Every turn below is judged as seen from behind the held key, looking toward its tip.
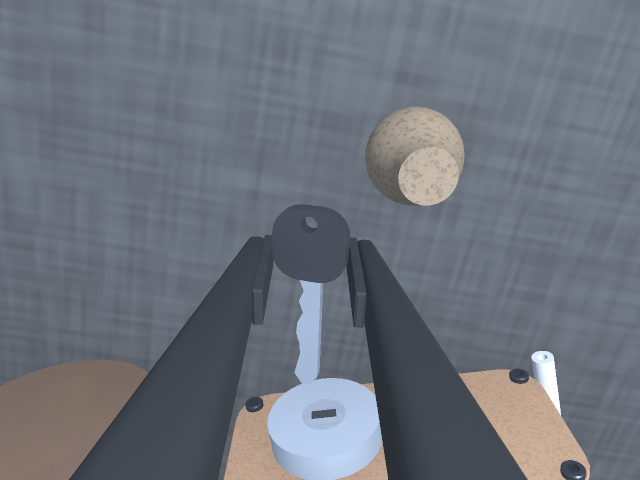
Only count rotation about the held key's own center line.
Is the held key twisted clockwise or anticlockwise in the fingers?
Clockwise
